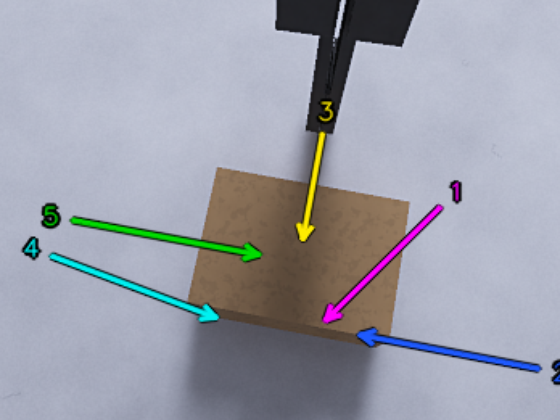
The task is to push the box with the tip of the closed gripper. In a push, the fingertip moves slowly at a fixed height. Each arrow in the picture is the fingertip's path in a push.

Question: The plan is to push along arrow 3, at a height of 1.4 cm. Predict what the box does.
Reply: It slides along with almost no turn.

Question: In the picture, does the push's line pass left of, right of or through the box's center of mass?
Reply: Through it

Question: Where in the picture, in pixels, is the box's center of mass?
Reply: [298, 259]

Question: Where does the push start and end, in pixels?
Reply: From [322, 133] to [303, 238]
